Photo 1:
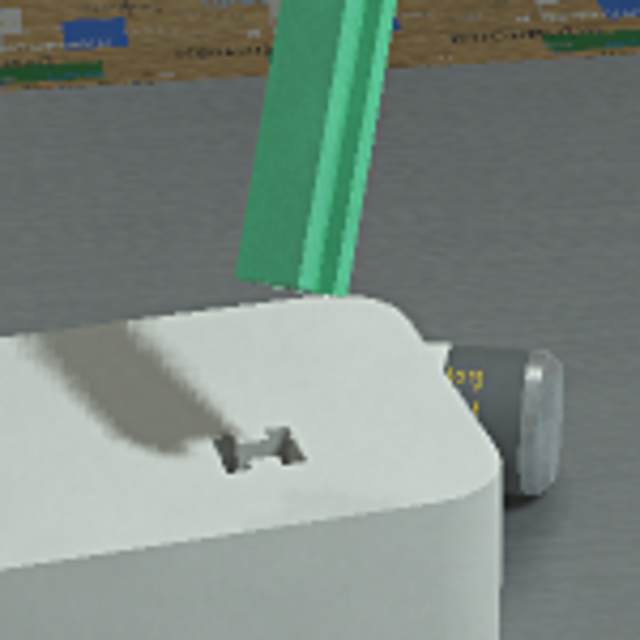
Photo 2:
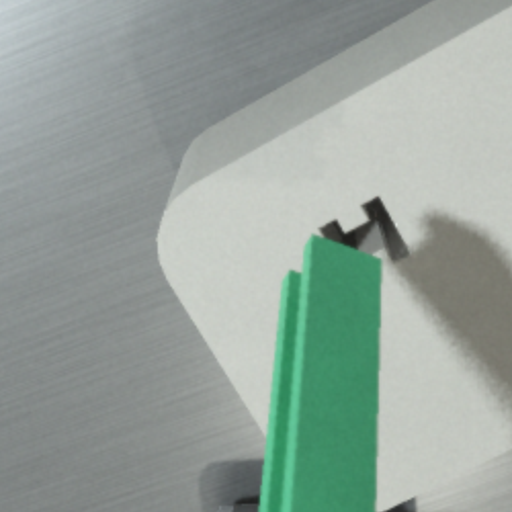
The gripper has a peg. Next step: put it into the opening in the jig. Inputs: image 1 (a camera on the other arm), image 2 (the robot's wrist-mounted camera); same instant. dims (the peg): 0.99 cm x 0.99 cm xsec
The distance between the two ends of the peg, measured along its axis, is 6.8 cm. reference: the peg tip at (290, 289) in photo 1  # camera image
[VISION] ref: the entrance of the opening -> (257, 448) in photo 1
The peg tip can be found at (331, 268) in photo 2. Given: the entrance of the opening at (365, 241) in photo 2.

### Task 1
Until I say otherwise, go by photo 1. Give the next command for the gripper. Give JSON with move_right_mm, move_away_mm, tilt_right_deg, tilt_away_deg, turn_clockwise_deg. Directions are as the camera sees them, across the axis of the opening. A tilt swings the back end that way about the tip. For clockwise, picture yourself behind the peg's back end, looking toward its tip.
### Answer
{"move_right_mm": -4.9, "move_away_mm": 5.1, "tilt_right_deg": -12, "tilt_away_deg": -26, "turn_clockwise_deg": 36}

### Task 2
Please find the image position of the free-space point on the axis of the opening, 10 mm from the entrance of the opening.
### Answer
(254, 378)

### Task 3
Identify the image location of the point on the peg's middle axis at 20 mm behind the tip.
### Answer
(317, 126)

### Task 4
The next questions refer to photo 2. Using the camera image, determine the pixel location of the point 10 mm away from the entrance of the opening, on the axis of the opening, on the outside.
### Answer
(369, 260)

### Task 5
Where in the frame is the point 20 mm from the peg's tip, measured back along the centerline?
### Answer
(323, 387)

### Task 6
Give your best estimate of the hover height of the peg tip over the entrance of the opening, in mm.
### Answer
24.6

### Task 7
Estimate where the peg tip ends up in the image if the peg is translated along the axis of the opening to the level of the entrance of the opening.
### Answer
(324, 218)

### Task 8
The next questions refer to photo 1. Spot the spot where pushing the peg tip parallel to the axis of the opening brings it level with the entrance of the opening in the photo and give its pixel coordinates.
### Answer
(296, 466)

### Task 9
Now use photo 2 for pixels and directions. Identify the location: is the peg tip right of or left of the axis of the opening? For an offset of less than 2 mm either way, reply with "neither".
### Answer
left

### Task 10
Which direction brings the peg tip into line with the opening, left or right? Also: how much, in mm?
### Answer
5.3 mm right

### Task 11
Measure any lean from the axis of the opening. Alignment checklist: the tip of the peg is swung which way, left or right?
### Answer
right

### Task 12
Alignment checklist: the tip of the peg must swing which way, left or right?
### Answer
left
